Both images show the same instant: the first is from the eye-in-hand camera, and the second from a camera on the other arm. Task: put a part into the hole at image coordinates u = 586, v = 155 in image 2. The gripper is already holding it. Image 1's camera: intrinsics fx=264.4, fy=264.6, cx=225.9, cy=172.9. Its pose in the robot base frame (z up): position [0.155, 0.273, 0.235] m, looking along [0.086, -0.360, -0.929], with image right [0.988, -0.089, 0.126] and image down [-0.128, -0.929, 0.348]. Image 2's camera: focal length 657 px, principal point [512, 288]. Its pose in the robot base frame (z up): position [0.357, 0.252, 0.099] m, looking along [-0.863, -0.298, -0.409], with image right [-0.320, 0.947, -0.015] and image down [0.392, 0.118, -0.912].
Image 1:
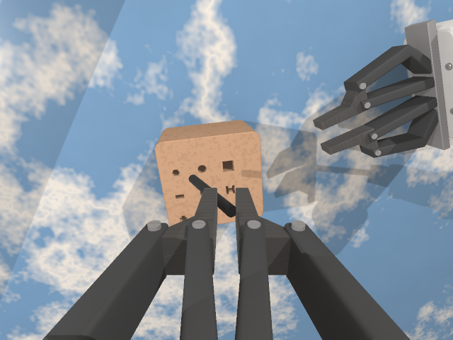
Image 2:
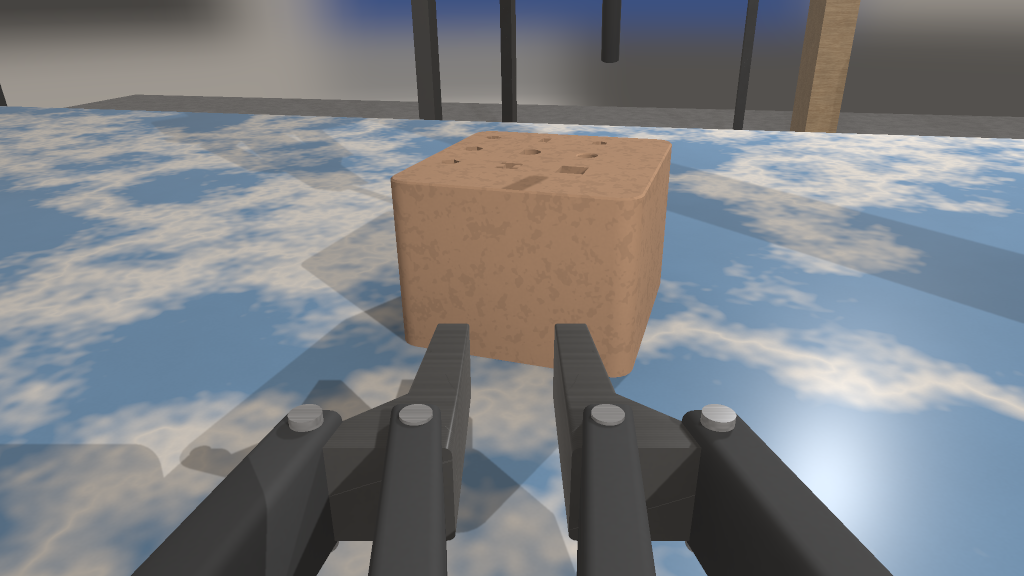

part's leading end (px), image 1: [192, 178]
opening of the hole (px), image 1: [202, 169]
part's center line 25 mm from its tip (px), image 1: [207, 191]
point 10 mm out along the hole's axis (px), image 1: [202, 174]
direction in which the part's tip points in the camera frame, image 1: [-0.42, -0.25, 0.87]
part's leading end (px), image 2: [610, 59]
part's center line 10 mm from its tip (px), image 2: [611, 26]
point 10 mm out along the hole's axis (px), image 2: [587, 123]
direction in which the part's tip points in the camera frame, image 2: [0.07, 0.74, 0.67]
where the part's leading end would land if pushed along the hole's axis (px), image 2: [606, 151]
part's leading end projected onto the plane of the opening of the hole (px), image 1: [192, 164]

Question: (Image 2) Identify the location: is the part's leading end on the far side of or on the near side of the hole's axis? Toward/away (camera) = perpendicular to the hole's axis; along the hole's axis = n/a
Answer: far side

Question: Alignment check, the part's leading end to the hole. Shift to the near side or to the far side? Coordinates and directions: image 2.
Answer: near side

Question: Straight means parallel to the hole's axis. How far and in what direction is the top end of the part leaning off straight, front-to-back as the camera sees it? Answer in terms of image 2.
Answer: 18° toward the camera

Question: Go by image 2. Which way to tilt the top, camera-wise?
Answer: Away from the camera.

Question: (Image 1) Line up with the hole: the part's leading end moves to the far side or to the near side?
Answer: far side

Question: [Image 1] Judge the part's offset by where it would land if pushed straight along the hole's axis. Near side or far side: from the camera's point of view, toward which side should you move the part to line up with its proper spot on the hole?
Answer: Far side
